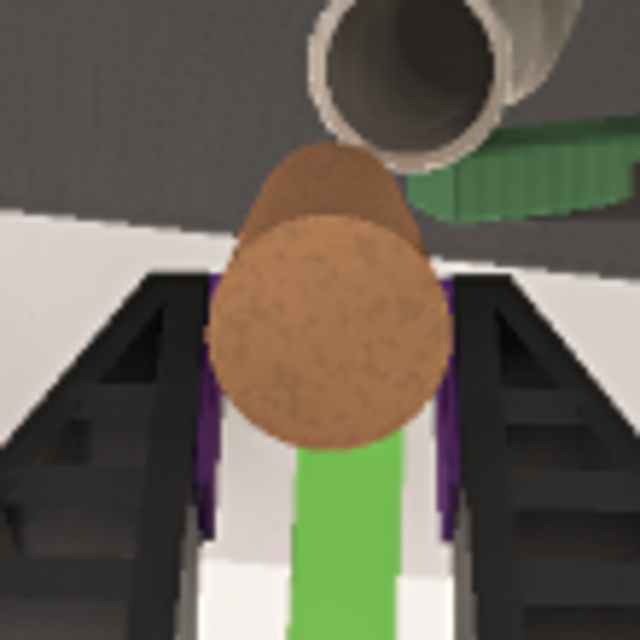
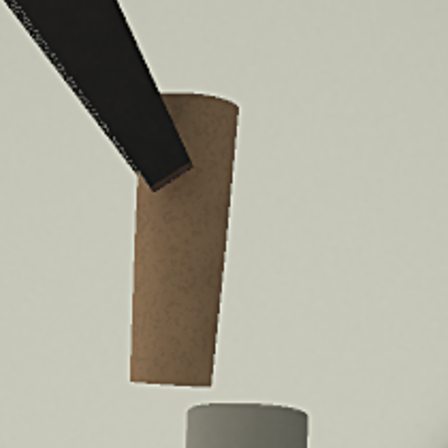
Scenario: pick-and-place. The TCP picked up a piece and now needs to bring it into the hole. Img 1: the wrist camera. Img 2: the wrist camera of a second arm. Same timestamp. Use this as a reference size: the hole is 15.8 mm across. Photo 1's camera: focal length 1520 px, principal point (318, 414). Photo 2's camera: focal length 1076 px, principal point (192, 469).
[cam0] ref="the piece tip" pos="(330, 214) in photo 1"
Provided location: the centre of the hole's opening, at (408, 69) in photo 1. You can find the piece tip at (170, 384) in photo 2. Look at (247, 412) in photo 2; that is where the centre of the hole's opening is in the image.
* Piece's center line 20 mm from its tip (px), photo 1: (330, 258)
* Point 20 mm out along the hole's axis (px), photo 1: (374, 97)
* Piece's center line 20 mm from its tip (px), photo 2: (179, 262)
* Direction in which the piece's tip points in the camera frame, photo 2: [-0.07, 0.99, 0.10]
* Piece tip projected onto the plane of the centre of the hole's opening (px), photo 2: (169, 414)
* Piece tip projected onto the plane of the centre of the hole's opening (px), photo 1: (340, 204)
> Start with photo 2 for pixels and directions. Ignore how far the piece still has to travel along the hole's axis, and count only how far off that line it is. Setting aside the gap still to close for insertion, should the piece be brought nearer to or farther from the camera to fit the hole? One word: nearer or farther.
nearer
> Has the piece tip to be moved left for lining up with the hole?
No
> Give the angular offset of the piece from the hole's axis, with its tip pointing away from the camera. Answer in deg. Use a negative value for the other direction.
11
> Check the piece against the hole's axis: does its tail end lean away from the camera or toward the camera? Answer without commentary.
Toward
